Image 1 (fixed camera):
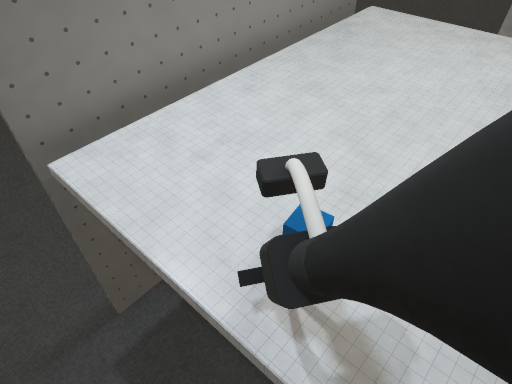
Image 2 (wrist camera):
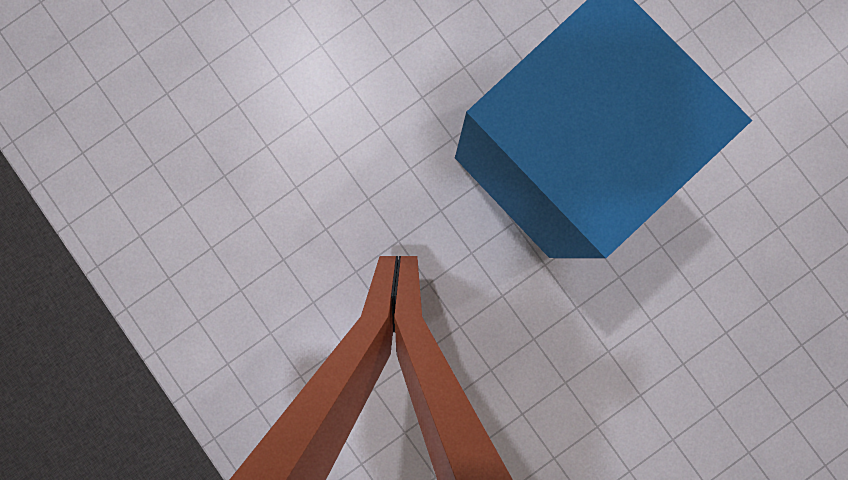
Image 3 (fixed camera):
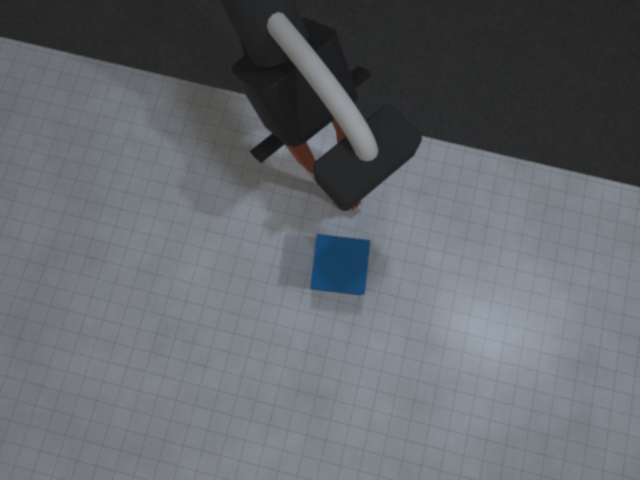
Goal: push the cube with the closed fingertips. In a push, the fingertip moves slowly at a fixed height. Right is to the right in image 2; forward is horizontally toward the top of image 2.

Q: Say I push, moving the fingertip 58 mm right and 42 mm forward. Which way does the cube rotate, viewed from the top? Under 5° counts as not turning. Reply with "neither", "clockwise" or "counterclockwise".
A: neither

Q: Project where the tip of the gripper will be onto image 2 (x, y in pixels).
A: [574, 146]
